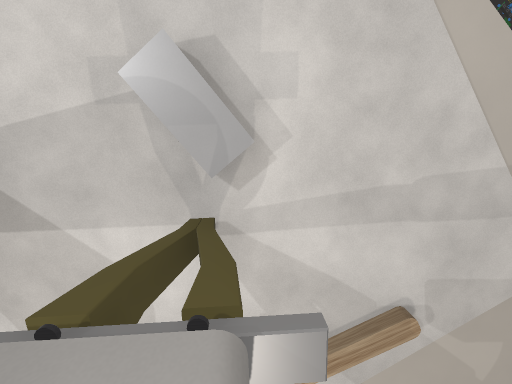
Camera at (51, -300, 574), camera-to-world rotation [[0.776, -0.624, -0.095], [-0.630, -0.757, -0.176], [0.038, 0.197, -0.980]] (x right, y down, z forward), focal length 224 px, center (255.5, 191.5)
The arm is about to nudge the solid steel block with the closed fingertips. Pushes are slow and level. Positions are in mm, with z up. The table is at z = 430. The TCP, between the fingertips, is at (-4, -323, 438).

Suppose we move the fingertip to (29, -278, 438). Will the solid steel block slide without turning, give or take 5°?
No.

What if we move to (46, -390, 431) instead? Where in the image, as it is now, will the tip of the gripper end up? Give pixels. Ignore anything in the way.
(323, 253)
